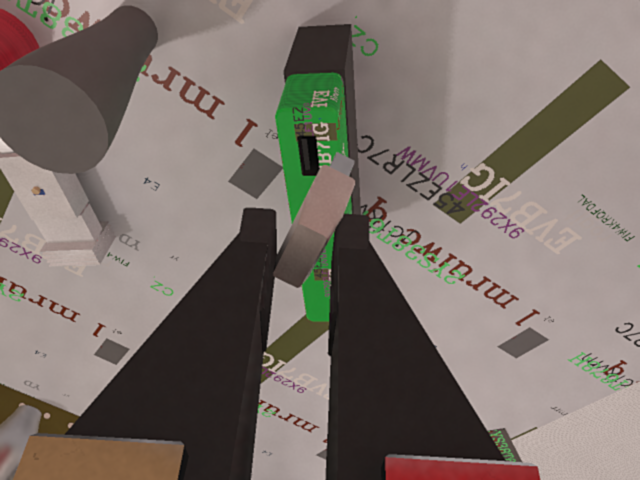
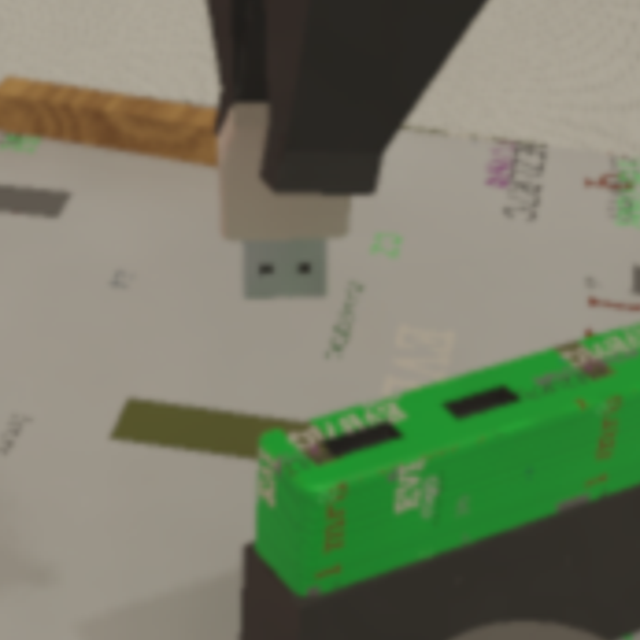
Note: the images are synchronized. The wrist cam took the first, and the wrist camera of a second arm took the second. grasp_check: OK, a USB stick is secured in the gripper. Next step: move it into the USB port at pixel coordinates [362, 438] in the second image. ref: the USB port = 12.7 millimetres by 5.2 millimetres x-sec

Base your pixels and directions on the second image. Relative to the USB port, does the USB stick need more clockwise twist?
No.
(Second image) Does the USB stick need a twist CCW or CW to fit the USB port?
It needs a 27° twist CCW.
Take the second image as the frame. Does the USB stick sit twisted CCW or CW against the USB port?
It sits twisted 27° CW.
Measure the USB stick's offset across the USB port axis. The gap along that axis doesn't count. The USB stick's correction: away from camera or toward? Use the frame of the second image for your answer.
Toward the camera.
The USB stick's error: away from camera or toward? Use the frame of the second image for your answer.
Away from the camera.
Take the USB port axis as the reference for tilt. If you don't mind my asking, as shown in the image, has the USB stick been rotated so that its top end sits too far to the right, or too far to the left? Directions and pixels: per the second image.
Its top end sits 2° too far to the left.
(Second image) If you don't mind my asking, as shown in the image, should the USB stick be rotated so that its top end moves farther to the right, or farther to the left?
Its top end should move 2° farther to the right.
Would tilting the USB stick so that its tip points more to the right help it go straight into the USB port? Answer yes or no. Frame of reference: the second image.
no
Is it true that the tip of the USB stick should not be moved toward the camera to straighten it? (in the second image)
No
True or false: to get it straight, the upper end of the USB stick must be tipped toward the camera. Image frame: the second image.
False
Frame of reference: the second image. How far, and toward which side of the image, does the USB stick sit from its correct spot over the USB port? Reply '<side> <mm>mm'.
left 13mm
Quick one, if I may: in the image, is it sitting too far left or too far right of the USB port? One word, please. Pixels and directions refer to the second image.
left
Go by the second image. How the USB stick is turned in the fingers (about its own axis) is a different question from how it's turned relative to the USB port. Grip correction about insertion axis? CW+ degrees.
-20°
